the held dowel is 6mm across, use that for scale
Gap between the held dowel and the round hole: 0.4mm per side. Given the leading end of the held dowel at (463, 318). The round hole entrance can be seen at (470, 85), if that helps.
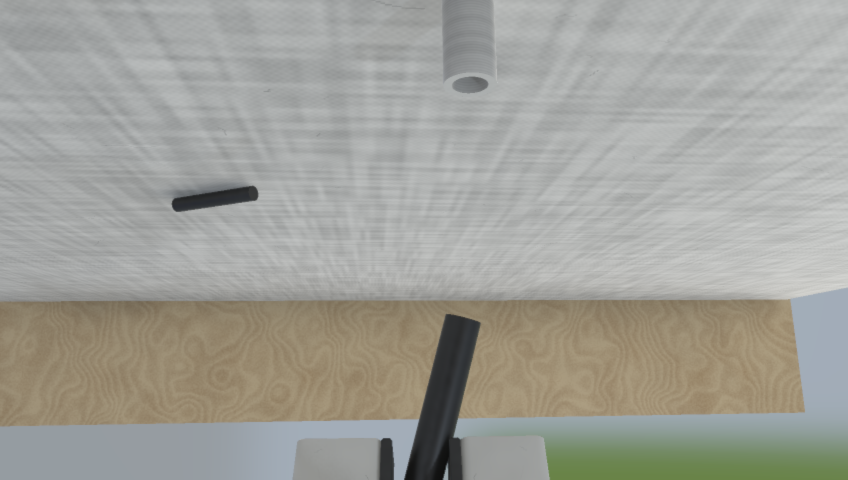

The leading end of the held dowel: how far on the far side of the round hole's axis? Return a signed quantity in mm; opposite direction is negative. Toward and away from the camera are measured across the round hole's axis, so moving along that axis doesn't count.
-4.7
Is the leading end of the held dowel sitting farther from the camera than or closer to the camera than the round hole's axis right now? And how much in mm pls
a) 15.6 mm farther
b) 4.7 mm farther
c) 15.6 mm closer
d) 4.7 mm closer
d
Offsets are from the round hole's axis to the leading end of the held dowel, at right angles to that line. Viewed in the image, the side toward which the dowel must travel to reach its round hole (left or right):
Right
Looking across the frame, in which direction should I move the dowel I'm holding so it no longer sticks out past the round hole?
To the right.
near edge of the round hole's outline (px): (470, 76)
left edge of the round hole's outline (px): (451, 85)
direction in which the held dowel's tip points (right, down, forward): [0.25, -0.95, 0.18]
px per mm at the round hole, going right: 5.5
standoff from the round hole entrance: 43.2 mm
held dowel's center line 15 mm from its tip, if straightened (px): (465, 413)
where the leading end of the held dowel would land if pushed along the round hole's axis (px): (457, 73)
